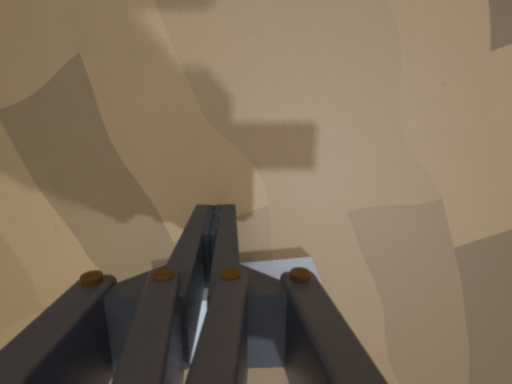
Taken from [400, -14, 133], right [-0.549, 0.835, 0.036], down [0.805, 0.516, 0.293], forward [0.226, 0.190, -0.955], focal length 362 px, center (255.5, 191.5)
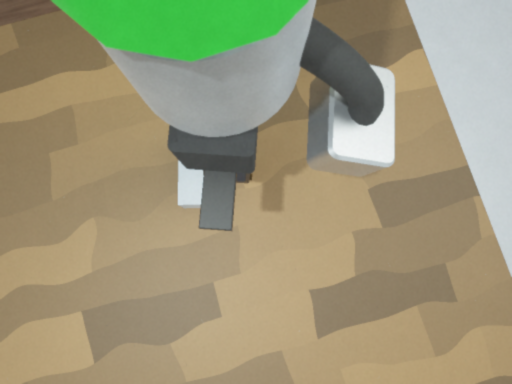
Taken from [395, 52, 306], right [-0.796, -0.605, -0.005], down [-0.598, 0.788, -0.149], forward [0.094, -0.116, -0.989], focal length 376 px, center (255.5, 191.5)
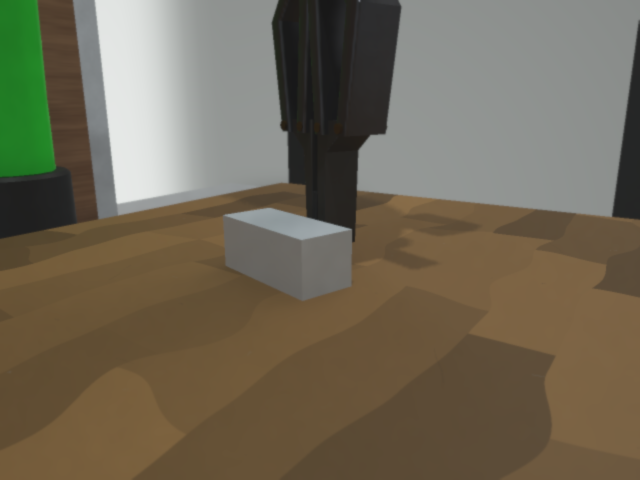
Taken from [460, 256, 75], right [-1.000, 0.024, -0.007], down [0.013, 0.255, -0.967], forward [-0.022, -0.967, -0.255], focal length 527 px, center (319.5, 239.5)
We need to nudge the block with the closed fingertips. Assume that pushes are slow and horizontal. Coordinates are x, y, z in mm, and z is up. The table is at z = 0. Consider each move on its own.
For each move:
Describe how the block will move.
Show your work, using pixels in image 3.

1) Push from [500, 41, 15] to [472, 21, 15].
Center of mass: [284, 248]
Path: [213, 250] to [282, 237]
Looking along the push, its line passes 9 mm left of the center of mass.
Pushing on the left turns it clockwise.
Answer: It slides, and turns clockwise by about 30° (seen from above).

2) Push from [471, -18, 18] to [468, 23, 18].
Center of mass: [284, 248]
Path: [287, 213] to [290, 232]
Looking along the push, its line passes 3 mm left of the center of mass.
The fingertip meets that side 55° from head-on, so it slides along it, and the force ends up right of the center of mass.
That turns it counterclockwise.
Answer: It slides, and turns counterclockwise by about 15° (seen from above).

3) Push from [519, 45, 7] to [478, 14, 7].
Center of mass: [284, 248]
Path: [168, 272] to [271, 250]
Looking along the push, its line passes 18 mm left of the center of mass.
Pushing on the left turns it clockwise.
Answer: It slides, and turns clockwise by about 45° (seen from above).

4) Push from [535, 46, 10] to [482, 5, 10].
Center of mass: [284, 248]
Path: [126, 267] to [263, 239]
Looking along the push, its line passes 28 mm left of the center of mass.
Pushing on the left turns it clockwise.
Answer: It slides, and turns clockwise by about 40° (seen from above).

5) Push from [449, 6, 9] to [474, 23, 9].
Center of mass: [284, 248]
Path: [331, 241] to [277, 251]
Looking along the push, its line passes 9 mm right of the center of mass.
Pushing on the right turns it counterclockwise.
Answer: It slides, and turns counterclockwise by about 15° (seen from above).

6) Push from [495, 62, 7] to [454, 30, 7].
Center of mass: [284, 248]
Path: [219, 283] to [322, 258]
Looking along the push, its line passes 10 mm right of the center of mass.
Pushing on the right turns it counterclockwise.
Answer: It slides, and turns counterclockwise by about 50° (seen from above).

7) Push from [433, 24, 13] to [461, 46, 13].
Center of mass: [284, 248]
Path: [368, 242] to [307, 256]
Looking along the push, its line passes 18 mm left of the center of mass.
Pushing on the left turns it clockwise.
Answer: It slides, and turns clockwise by about 35° (seen from above).

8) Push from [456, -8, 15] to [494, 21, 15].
Center of mass: [284, 248]
Path: [316, 222] to [235, 237]
Looking along the push, its line passes 22 mm right of the center of mass.
Pushing on the right turns it counterclockwise.
Answer: It slides, and turns counterclockwise by about 50° (seen from above).
